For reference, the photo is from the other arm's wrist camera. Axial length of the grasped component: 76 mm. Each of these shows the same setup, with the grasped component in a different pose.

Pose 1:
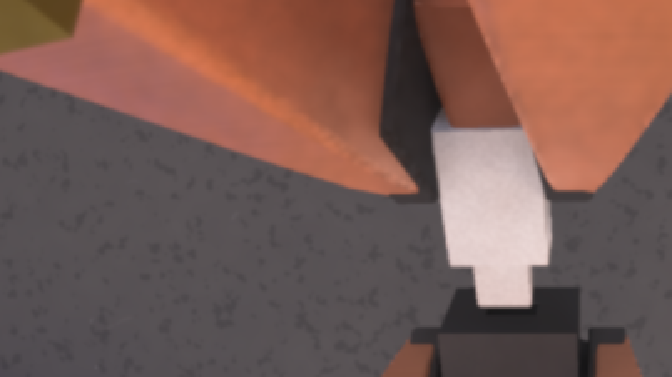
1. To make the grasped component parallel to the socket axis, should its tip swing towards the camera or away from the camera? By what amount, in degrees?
Towards, 14.7°
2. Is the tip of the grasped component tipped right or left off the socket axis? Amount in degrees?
Right, 2.2°
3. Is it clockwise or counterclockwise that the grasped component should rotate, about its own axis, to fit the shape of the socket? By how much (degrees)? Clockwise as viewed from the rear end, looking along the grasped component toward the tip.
Counterclockwise, 0.9°

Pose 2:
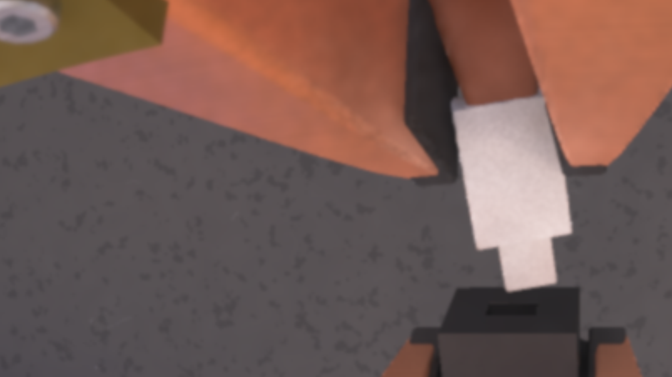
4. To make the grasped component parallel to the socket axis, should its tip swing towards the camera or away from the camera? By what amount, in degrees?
Towards, 6.6°
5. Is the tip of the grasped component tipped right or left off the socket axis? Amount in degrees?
Right, 6.0°
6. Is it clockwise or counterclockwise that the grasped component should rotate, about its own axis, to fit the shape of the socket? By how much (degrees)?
Clockwise, 10.6°

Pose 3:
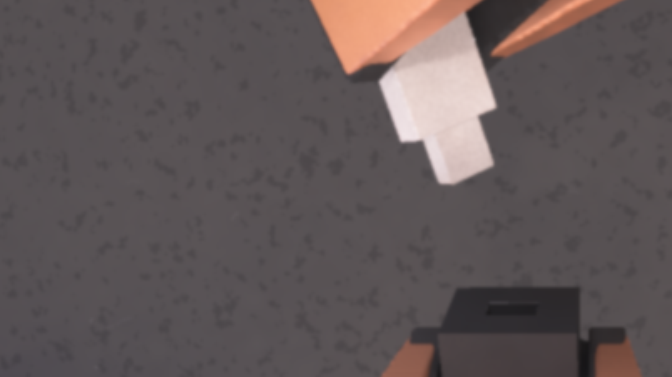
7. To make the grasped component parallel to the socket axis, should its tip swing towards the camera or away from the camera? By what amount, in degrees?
Away, 2.6°
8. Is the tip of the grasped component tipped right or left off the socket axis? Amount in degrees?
Right, 15.9°
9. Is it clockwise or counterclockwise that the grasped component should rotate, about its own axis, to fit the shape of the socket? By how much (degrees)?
Clockwise, 39.0°

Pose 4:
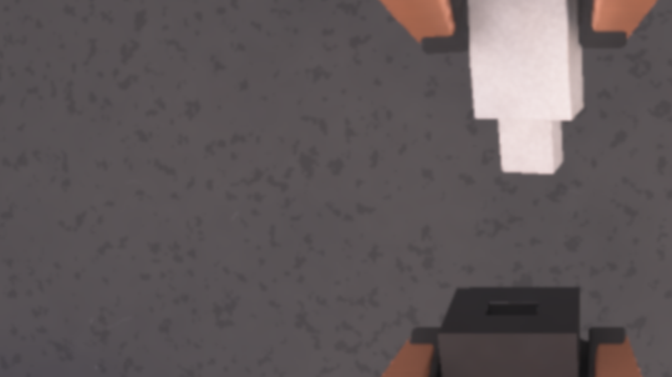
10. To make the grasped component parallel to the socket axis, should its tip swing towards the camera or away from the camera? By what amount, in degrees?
Towards, 5.5°
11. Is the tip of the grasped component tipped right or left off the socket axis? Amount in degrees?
Right, 1.7°
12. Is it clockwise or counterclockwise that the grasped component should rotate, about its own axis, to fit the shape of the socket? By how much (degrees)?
Counterclockwise, 13.2°

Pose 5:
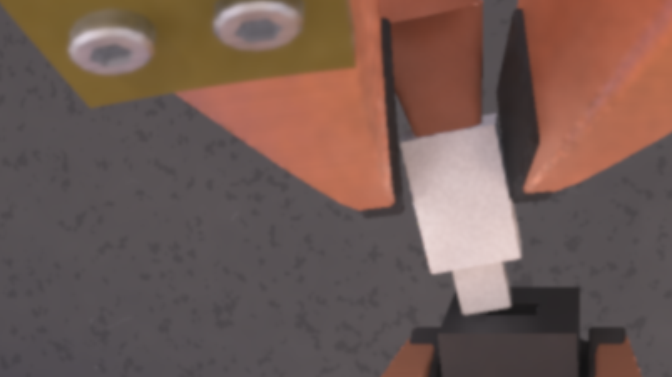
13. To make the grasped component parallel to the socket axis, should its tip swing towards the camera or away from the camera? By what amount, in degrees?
Towards, 2.5°
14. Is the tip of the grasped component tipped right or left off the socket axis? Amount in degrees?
Right, 8.1°
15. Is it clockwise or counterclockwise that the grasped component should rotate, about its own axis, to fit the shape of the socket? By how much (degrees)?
Clockwise, 5.4°

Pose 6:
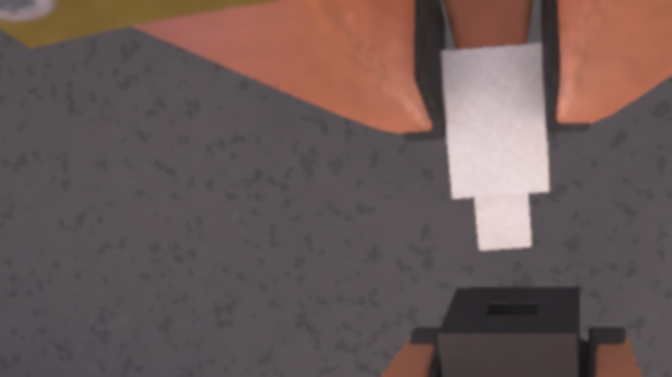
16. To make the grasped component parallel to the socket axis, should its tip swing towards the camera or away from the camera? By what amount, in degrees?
Away, 3.2°
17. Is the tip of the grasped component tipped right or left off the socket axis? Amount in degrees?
Right, 1.6°
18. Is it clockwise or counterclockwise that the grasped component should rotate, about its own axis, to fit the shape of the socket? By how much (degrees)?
Clockwise, 6.0°

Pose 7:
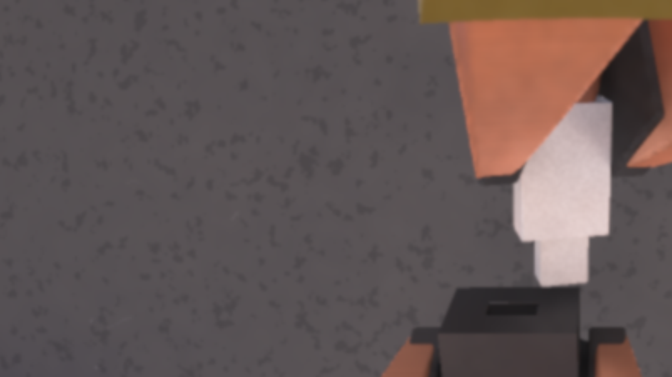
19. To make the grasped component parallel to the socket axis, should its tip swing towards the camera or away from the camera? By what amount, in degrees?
Towards, 0.3°
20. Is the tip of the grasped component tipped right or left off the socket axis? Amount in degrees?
Left, 1.2°
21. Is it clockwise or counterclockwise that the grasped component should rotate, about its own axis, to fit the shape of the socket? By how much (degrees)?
Clockwise, 16.3°

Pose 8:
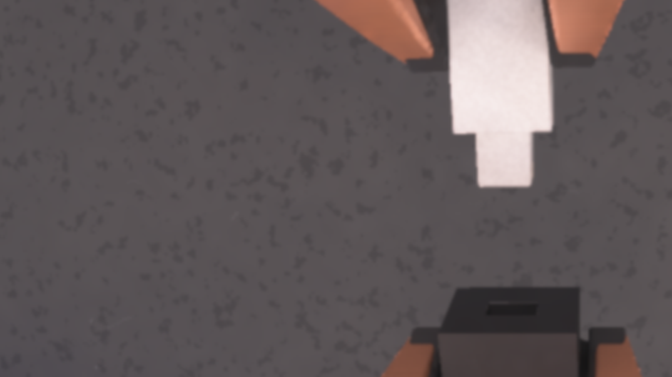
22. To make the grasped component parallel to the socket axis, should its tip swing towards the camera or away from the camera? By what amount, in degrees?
0.0°
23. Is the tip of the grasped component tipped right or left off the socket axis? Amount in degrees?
0.0°
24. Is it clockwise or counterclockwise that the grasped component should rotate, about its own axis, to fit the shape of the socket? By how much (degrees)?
0.0°
